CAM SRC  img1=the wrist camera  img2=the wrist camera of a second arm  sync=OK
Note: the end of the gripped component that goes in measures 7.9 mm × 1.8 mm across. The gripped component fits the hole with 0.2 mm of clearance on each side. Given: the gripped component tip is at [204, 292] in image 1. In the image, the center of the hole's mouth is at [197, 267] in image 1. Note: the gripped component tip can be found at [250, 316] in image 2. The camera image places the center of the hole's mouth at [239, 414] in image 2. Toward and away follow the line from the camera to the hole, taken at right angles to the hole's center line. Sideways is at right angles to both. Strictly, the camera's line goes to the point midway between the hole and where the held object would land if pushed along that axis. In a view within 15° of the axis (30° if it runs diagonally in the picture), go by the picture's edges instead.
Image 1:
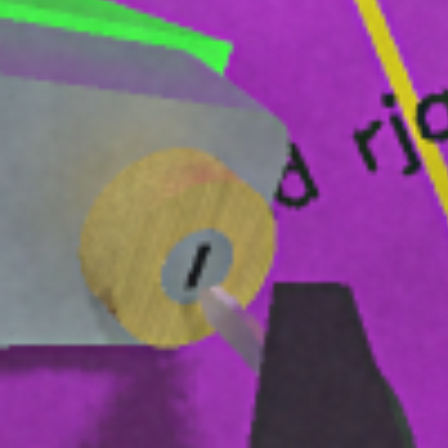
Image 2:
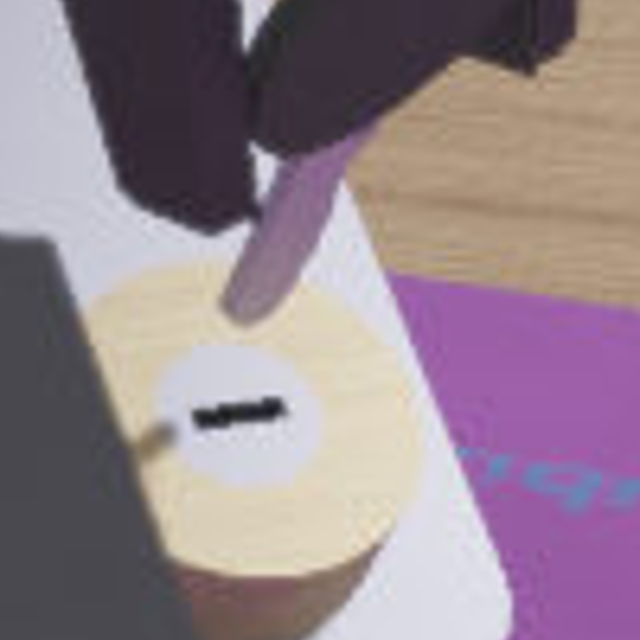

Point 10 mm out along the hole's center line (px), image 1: [230, 298]
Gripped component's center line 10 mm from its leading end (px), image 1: [238, 326]
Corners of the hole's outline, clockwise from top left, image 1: [199, 244], [211, 244], [195, 289], [183, 289]
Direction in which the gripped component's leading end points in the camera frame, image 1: [-0.53, -0.57, 0.63]
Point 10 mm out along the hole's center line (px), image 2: [272, 344]
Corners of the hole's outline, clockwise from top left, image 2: [187, 409], [282, 395], [291, 418], [196, 432]
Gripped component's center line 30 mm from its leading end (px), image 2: [360, 75]
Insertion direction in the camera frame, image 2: [-0.11, 0.47, 0.87]
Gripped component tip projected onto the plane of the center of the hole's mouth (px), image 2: [224, 373]
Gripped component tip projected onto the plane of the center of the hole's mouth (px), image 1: [177, 266]

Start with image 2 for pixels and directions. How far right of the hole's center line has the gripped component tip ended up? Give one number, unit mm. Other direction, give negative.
-2.5

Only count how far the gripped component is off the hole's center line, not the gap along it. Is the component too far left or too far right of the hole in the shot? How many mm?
Left, 2.5 mm

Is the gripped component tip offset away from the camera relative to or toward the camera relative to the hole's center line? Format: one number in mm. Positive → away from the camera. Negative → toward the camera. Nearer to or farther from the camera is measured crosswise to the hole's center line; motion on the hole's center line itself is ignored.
3.1

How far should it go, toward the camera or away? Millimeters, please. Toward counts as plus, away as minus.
+3.1 mm

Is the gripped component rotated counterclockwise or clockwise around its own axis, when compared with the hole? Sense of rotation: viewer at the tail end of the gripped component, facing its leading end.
Counterclockwise

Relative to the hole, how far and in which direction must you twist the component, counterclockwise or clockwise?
Twist it 21° clockwise.

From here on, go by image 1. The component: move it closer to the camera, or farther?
Farther
